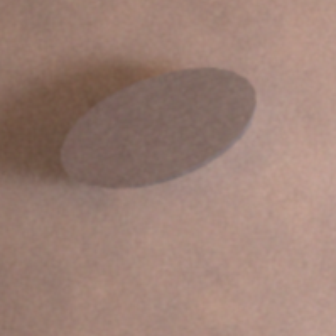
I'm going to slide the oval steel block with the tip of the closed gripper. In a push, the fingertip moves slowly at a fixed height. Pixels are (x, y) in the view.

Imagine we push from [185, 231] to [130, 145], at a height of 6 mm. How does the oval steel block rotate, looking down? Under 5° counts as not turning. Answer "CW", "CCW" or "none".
CW
